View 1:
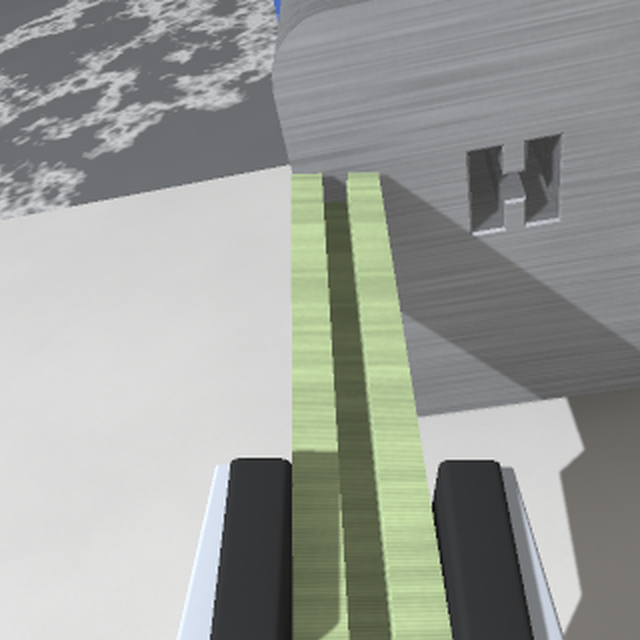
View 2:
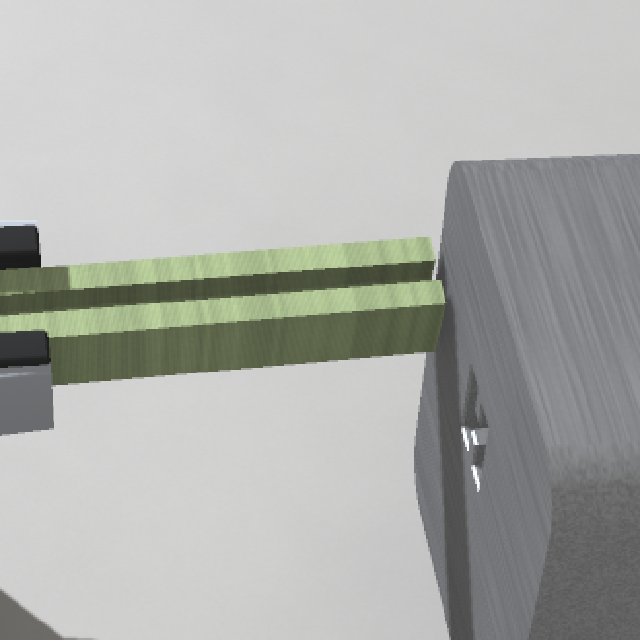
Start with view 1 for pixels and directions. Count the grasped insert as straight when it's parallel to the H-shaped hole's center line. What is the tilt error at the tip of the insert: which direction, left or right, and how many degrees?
Left, 2°

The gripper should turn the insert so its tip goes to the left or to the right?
So the tip goes to the right.

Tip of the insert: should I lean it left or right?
Right.

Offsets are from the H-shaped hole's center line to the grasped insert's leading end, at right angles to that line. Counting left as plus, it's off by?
29.8 mm

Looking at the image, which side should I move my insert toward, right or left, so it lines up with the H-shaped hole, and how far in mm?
Right, 29.8 mm

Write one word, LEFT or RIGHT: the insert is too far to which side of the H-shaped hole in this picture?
LEFT

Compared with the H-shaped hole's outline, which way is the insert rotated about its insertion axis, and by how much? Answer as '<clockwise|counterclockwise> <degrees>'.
clockwise 11

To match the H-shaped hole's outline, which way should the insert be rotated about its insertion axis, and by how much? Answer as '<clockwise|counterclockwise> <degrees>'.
counterclockwise 11

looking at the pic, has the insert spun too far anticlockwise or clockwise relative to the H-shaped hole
clockwise
